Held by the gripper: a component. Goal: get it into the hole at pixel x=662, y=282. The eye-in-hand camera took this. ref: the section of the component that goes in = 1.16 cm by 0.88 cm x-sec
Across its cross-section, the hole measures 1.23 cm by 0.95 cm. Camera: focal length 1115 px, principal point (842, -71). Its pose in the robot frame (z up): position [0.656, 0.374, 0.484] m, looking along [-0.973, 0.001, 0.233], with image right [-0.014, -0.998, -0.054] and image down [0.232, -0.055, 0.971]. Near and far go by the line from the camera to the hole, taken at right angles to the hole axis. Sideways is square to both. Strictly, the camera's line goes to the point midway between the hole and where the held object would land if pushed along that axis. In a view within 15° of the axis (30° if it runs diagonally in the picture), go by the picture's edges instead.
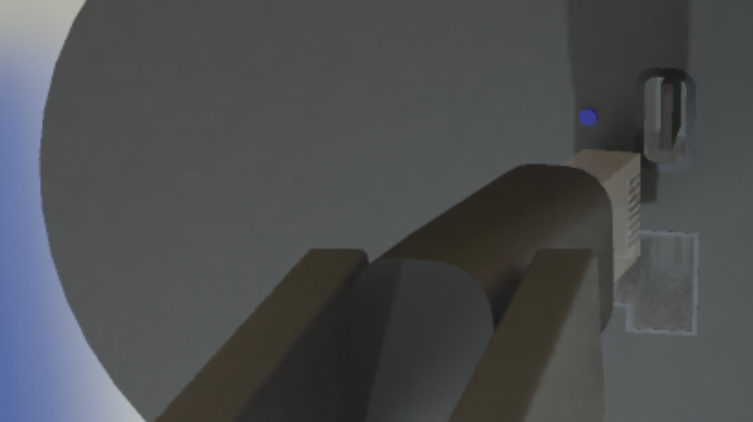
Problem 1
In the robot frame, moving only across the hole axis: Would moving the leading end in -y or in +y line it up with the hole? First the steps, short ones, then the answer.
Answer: Move right ≈ 8.5 mm, along [0.00, -0.95, 0.31]
Move away from the camera ≈ 9.7 mm, along [0.00, 0.31, 0.95]
y: 8.5 × -0.95 + 9.7 × 0.31 = -5.1 mm
Final answer: -y

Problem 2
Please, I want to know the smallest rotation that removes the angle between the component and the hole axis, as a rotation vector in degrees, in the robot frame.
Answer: [0, -7, -10]

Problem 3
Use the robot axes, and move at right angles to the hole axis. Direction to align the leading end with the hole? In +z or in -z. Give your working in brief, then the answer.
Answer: Move right ≈ 8.5 mm, along [0.00, -0.95, 0.31]
Move away from the camera ≈ 9.7 mm, along [0.00, 0.31, 0.95]
z: 8.5 × 0.31 + 9.7 × 0.95 = 11.8 mm
Final answer: +z

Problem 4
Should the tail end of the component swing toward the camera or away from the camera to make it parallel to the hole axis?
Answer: away

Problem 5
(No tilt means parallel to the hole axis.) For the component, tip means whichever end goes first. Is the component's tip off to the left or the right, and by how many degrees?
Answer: The right, 12°

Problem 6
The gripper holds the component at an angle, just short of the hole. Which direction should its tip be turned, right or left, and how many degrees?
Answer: Left, 12 degrees

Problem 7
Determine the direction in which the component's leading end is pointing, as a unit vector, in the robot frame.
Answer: [-0.98, -0.17, 0.13]

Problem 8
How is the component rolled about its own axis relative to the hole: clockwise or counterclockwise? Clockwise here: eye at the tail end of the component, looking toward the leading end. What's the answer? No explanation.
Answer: counterclockwise

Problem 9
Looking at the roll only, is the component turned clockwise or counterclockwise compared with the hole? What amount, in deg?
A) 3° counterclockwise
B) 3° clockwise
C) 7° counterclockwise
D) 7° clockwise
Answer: A

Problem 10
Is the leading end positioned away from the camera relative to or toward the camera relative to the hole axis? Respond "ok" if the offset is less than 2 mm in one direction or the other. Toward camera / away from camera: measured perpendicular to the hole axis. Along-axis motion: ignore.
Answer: toward

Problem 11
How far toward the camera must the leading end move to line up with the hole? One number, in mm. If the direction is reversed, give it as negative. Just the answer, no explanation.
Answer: -9.7
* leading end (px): (613, 201)
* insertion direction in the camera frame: [0.01, -0.23, 0.97]
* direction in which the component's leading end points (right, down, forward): [0.18, -0.09, 0.98]
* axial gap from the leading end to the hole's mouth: 3.3 mm
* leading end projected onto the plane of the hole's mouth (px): (619, 187)
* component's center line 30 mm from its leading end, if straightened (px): (538, 365)
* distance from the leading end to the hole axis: 12.9 mm
